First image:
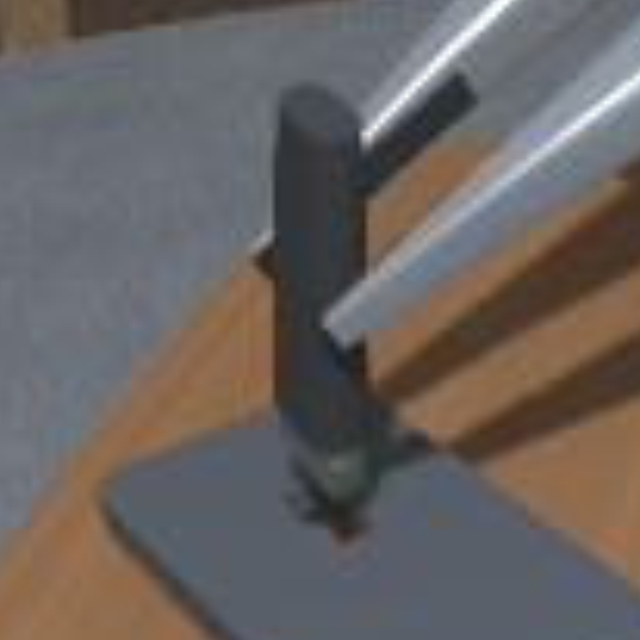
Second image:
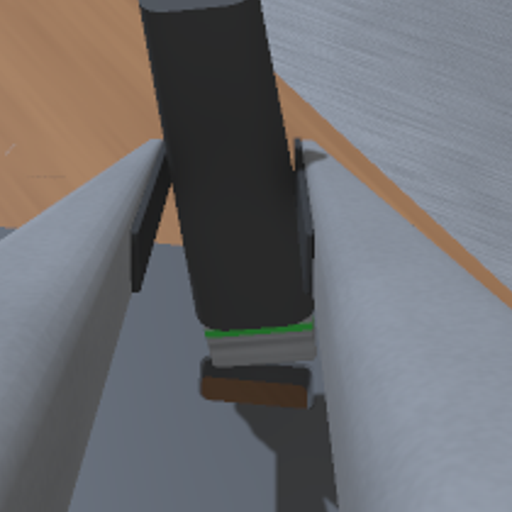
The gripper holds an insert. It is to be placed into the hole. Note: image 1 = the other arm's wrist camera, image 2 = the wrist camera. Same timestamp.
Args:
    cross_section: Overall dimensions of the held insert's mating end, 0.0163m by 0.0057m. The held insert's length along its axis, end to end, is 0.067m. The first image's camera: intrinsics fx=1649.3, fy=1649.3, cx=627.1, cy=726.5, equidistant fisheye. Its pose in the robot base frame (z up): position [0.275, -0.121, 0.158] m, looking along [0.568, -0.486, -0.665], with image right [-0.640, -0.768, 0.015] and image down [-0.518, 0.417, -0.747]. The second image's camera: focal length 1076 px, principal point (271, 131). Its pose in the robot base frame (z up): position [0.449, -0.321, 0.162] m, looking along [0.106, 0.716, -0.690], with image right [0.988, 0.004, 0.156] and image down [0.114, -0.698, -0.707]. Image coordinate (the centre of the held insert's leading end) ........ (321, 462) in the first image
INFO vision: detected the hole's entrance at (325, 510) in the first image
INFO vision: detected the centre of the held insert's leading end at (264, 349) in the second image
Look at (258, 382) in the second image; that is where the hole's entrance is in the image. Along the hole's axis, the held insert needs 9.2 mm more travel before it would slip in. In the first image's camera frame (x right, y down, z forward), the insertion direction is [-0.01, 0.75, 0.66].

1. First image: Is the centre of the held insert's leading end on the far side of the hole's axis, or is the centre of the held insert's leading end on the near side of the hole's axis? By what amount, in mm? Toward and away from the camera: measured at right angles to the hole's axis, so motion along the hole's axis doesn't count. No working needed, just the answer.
0.3 mm to the near side
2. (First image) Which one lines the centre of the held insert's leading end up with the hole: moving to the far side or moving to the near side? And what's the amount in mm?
0.3 mm to the far side
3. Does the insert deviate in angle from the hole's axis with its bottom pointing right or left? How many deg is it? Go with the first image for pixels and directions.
3° left
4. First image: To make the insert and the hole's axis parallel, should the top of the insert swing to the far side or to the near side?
Far side
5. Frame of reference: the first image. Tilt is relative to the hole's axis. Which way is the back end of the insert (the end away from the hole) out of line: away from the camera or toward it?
Toward it
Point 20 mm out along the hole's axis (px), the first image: (314, 402)
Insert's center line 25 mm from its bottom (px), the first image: (319, 346)
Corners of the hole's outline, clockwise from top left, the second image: (203, 356), (313, 366), (314, 408), (201, 398)
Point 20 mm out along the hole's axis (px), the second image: (277, 309)
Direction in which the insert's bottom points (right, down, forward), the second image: [0.11, 0.76, 0.64]
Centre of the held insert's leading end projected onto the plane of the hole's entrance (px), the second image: (256, 381)
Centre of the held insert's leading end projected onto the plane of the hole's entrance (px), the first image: (327, 510)
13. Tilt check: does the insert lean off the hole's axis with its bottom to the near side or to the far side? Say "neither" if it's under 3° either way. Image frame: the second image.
neither
